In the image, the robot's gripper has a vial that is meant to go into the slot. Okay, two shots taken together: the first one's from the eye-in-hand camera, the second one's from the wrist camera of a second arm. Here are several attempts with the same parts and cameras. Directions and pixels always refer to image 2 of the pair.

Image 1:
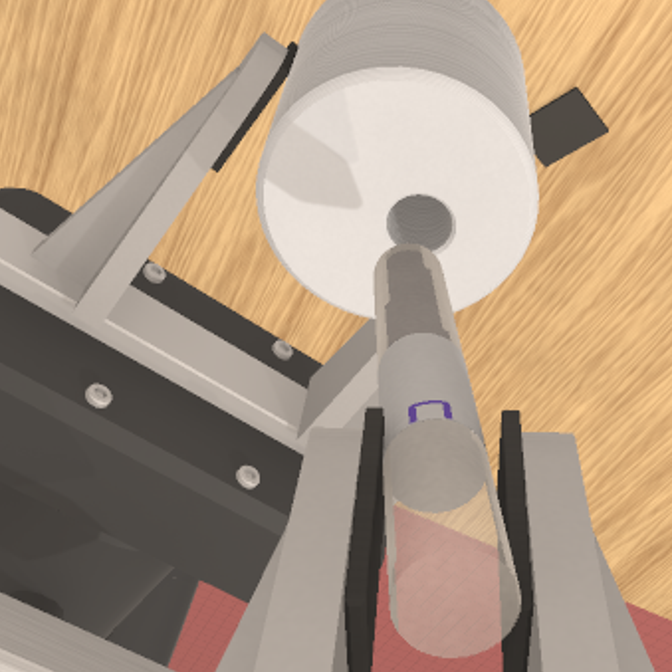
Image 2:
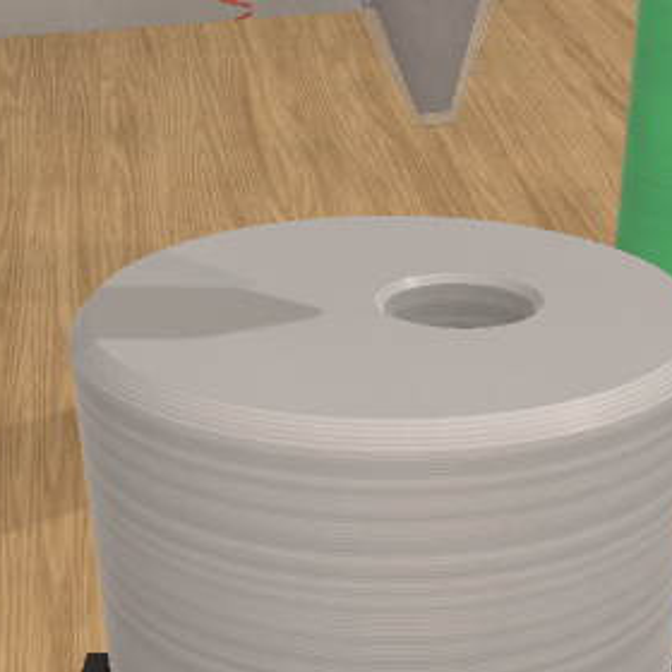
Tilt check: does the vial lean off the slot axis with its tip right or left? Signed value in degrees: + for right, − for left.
5
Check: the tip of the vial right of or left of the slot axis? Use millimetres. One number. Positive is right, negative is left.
-1.9
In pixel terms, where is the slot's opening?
x=459, y=299
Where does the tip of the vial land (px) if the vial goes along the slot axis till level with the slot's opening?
x=431, y=299
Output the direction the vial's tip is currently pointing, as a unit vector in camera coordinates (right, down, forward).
[0.07, 0.95, 0.29]

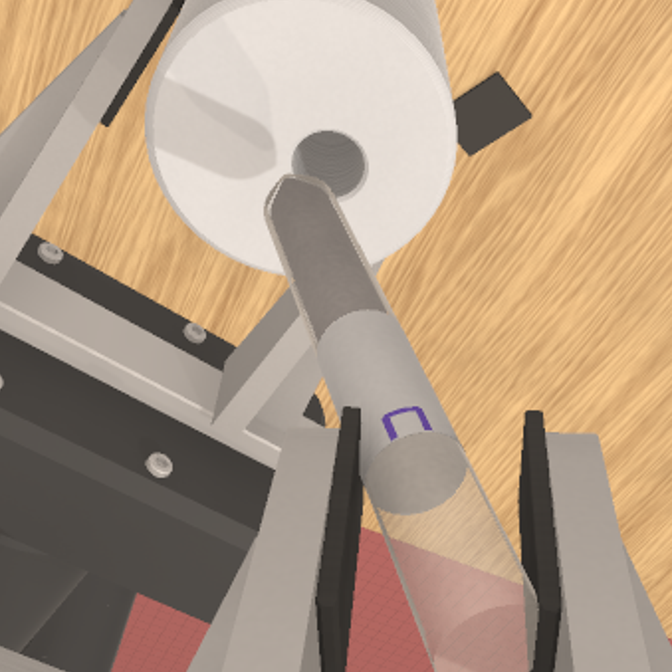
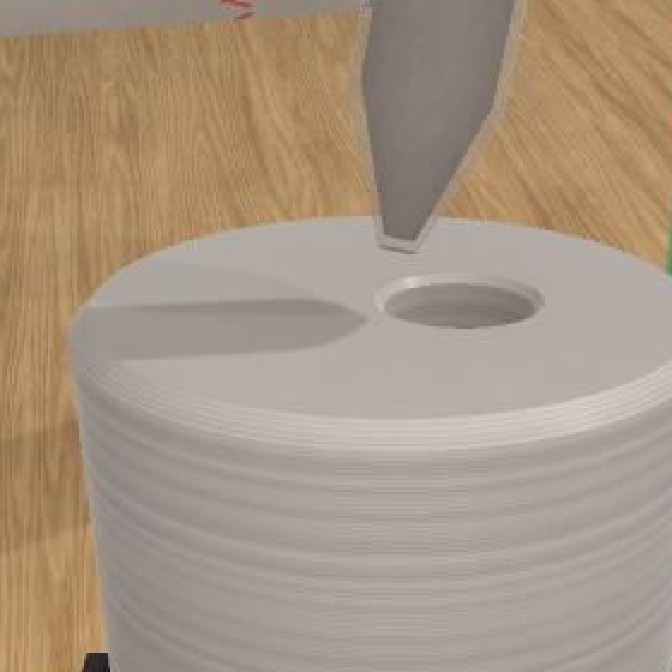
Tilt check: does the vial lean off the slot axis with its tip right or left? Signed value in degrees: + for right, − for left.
-10
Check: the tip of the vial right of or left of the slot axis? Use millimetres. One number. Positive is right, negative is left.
-4.1
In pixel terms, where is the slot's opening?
x=459, y=299
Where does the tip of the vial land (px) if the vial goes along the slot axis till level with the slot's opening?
x=396, y=315
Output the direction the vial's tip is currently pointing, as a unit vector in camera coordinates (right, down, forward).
[-0.19, 0.91, 0.37]

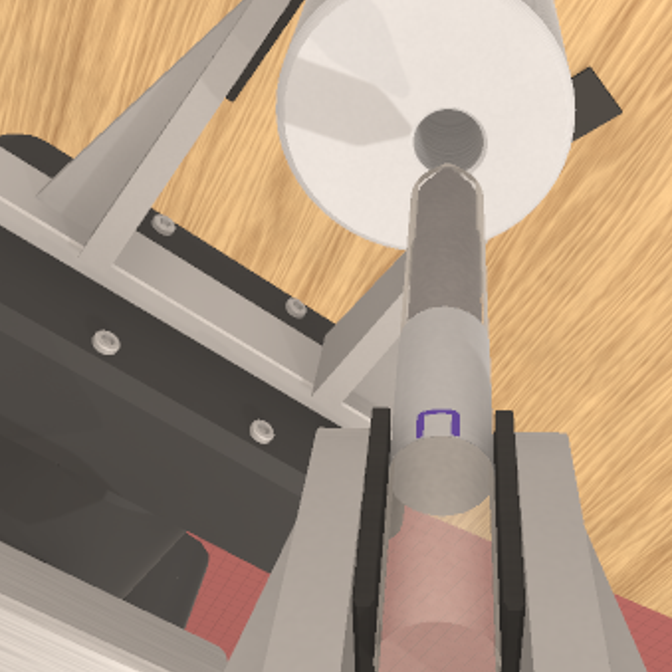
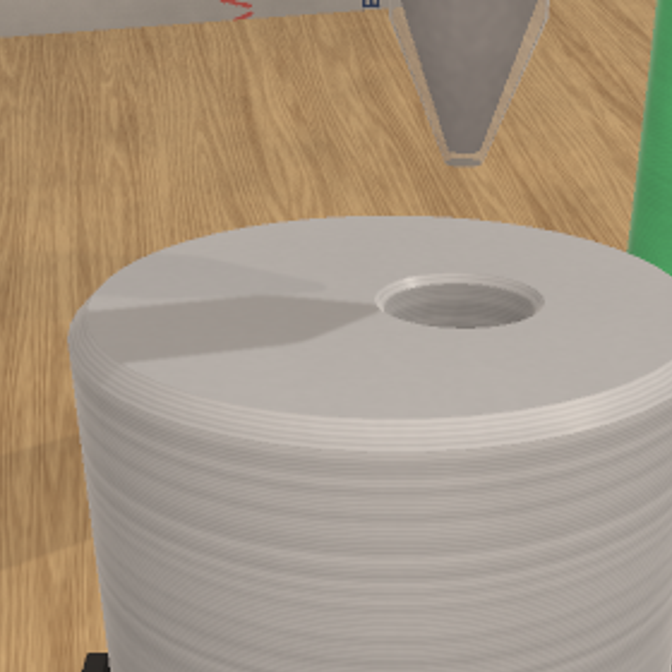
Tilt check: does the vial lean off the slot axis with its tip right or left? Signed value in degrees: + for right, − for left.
0
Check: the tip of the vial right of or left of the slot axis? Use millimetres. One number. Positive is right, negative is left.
0.0
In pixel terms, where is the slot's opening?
x=459, y=299
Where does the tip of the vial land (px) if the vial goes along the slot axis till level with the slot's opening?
x=459, y=299
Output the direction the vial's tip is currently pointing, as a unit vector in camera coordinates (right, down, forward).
[0.00, 0.86, 0.51]

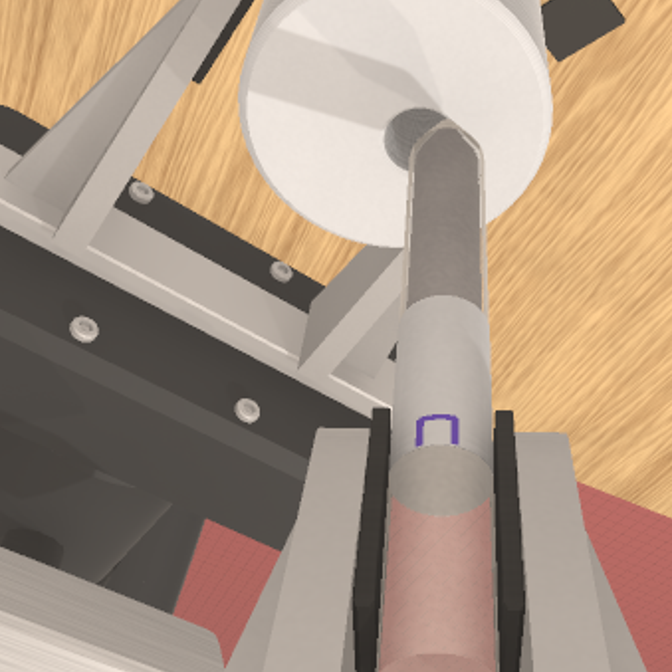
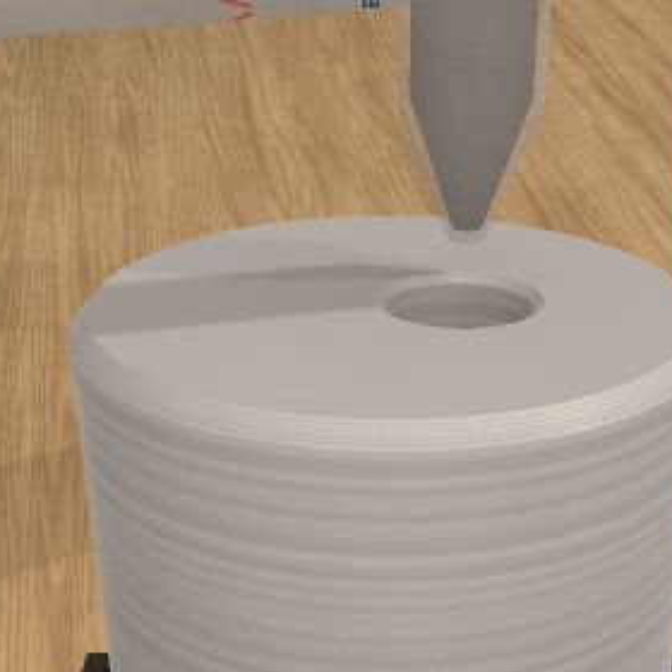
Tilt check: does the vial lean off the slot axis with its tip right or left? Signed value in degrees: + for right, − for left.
0
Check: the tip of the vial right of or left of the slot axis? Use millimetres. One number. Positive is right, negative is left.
0.4
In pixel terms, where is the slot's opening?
x=459, y=299
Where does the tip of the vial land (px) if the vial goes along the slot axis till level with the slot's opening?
x=465, y=273
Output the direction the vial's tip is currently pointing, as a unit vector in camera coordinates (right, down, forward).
[0.00, 0.86, 0.51]

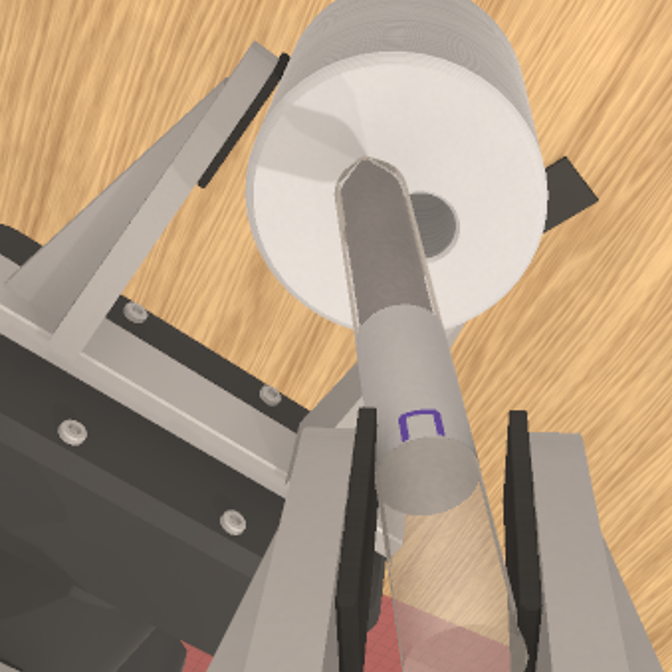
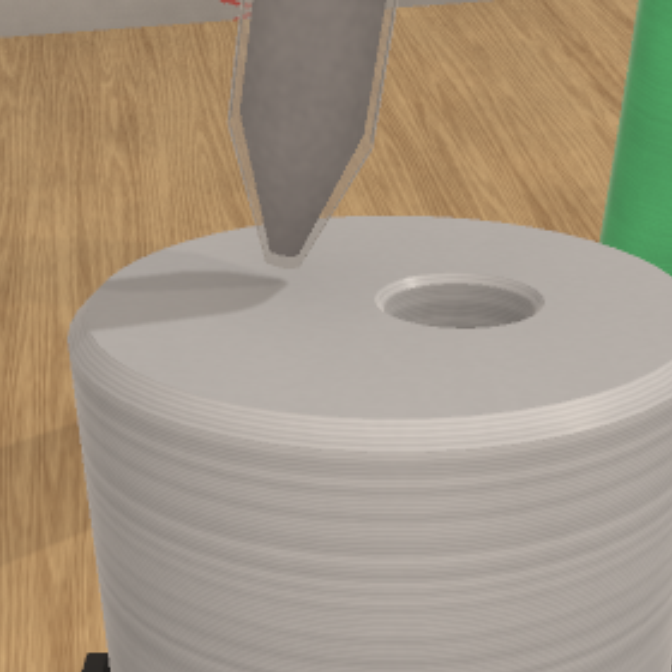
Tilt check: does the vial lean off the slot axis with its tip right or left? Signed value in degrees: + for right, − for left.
-10
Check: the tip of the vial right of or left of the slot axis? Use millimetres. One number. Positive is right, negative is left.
-12.1
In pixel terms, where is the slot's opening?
x=459, y=299
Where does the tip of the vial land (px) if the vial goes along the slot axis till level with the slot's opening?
x=283, y=282
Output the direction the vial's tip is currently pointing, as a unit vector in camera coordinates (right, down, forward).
[-0.18, 0.85, 0.50]

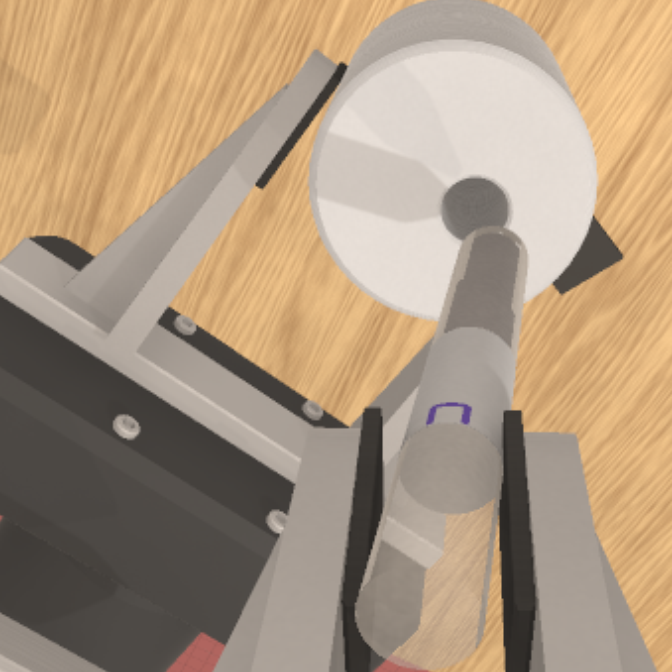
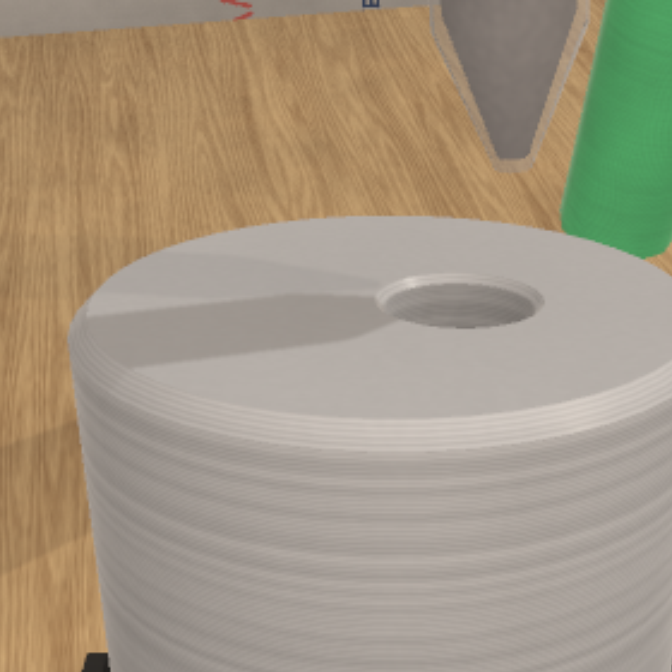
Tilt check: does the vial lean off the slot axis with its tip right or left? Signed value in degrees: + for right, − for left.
4
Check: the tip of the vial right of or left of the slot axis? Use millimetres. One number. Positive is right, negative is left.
3.2
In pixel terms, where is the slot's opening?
x=459, y=299
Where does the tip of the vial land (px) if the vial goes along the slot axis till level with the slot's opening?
x=506, y=294
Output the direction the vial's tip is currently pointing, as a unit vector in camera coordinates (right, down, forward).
[0.08, 0.82, 0.56]
